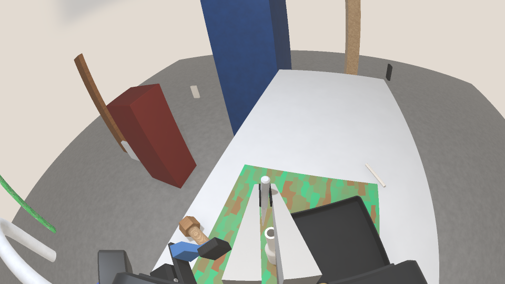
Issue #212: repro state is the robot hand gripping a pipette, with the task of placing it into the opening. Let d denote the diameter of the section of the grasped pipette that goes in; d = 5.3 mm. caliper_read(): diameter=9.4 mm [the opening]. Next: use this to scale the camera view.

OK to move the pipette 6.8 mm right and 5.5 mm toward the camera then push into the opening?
Not yet. Tilt the pipette's top 5.8 degrees left and 6.1 degrees away from the camera, pivoting on its leading end. Then make that move, and slide it straight in.
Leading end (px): (262, 225)
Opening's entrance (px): (271, 232)
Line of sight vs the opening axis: 20.6 degrees
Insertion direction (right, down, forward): [0.15, 0.74, 0.65]
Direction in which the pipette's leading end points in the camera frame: [0.03, 0.69, 0.72]
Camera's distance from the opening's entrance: 20.8 cm

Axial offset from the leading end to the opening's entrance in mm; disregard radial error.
Unclear at this size: roughly 0 to 22 mm. A closer look would help.
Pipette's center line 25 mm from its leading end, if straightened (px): (260, 215)
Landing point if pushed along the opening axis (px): (263, 229)
